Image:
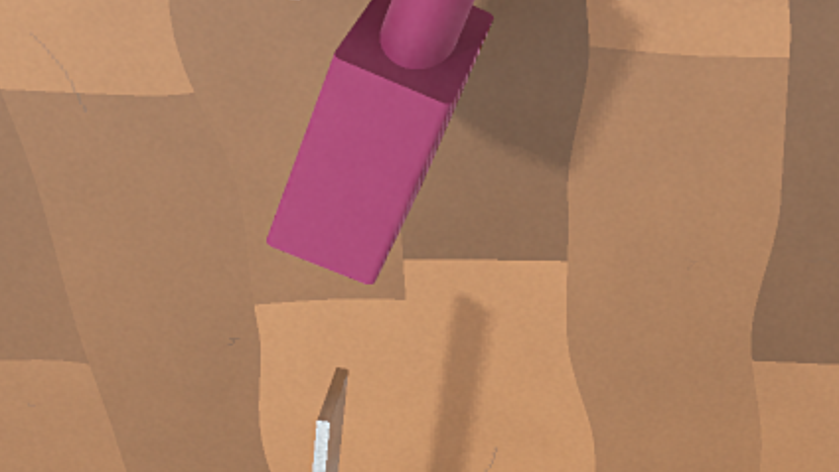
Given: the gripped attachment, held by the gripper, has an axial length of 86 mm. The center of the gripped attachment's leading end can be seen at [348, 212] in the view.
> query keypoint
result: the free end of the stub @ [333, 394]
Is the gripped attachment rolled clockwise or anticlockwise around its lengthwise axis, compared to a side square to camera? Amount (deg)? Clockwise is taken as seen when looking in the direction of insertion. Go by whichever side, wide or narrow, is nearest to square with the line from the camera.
clockwise, 5°
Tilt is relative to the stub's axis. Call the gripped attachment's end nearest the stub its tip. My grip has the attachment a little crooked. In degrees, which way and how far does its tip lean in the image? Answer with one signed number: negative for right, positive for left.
12°
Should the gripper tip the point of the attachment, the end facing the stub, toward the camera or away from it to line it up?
Toward the camera
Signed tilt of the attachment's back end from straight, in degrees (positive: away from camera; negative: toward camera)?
-3°
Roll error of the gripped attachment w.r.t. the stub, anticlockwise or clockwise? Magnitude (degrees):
clockwise, 4°
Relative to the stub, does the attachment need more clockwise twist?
No.
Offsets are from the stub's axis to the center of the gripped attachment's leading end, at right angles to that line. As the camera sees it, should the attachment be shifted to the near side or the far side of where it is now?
the far side
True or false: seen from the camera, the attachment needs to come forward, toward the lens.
False
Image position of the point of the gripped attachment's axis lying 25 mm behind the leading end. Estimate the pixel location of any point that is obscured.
[427, 16]
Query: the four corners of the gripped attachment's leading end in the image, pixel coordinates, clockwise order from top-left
[326, 144], [422, 183], [372, 289], [262, 245]
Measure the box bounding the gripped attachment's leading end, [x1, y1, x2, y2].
[262, 144, 422, 289]
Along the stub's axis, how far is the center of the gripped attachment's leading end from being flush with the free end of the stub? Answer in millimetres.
27.3 mm
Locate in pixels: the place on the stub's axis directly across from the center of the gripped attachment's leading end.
[351, 203]
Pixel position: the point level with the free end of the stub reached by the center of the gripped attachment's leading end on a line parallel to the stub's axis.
[330, 403]
